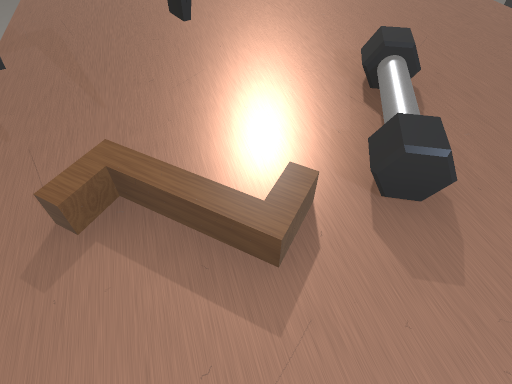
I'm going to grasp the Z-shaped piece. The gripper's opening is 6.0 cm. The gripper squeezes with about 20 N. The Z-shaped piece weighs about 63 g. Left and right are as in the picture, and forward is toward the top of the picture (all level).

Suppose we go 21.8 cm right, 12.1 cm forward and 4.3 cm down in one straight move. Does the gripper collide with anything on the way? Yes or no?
No
